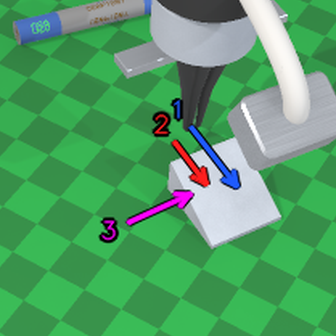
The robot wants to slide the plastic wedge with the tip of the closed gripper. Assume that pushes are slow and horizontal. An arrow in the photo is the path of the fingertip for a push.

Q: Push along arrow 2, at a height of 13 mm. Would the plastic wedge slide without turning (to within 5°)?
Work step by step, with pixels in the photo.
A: The push goes from (175, 142) to (205, 183).
In the photo, it goes mostly down.
The center of mass is at (219, 187). Projected to the push's height, it's at (220, 182).
The push's line passes left of the center of mass.
Pushing down, left of the center of mass, turns it counterclockwise.
Answer: No.
